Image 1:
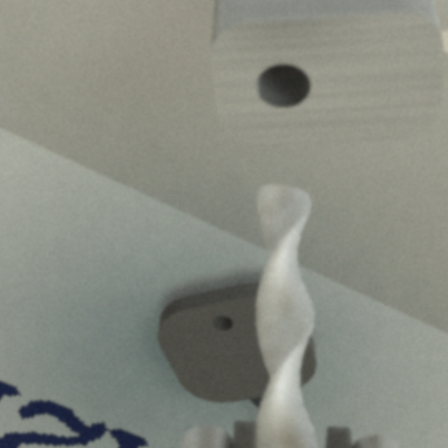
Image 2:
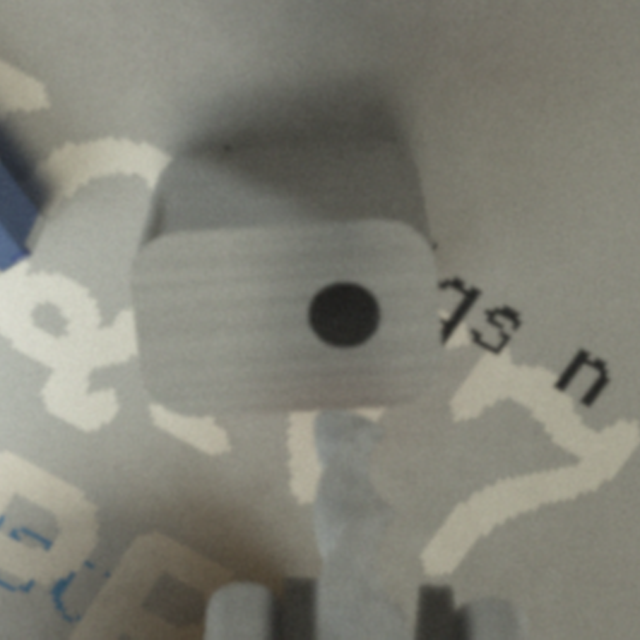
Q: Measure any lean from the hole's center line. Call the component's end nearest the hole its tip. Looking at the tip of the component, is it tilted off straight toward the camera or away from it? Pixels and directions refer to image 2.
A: Away

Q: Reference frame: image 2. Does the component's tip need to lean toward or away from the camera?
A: It needs to lean toward the camera.

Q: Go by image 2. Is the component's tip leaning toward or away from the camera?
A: It's leaning away from the camera.
